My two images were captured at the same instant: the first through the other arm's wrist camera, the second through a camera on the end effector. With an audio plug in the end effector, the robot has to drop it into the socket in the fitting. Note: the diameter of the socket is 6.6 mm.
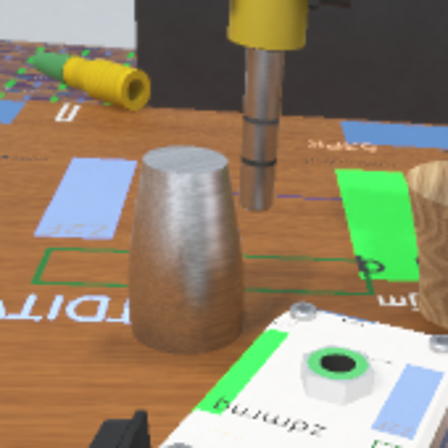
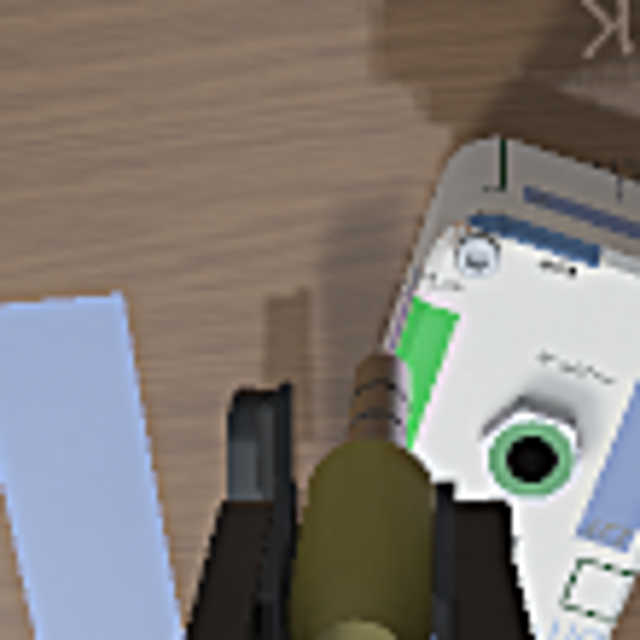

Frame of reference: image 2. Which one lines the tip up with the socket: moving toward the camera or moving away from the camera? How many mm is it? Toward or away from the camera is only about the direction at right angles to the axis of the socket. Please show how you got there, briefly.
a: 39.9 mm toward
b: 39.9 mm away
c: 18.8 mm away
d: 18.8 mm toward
Image 2: tip at (382, 374), socket at (531, 459)
Image 1: tip at (255, 207), socket at (337, 363)
Let g be the gap along the axis, d the offset away from image 2's camera, and s the offset to the right in image 2
s ≈ -18.4 mm
In image 2 it looks -9.7 mm out along the axis: 0.43 g + 0.9 d + 0.08 s = -9.7
In image 1 it looks 27.3 mm out along the axis: 0.86 g - 0.51 d - 0.02 s = 27.3
Solving: g = 20.2 mm, d = -18.8 mm
Final answer: c

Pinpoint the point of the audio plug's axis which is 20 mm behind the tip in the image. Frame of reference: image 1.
(262, 99)

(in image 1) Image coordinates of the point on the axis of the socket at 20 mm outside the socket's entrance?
(347, 261)

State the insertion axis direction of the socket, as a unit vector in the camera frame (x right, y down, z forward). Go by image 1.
[-0.09, 0.85, 0.52]

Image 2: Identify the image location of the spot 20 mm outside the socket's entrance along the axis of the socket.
(531, 532)

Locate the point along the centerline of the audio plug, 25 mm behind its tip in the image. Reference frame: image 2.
(373, 474)

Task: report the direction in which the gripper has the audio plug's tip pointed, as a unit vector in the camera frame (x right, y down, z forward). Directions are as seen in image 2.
[-0.01, -0.42, 0.91]

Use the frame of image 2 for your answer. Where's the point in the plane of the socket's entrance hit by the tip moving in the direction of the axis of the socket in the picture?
(394, 311)

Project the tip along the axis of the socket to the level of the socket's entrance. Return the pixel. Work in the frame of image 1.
(252, 305)
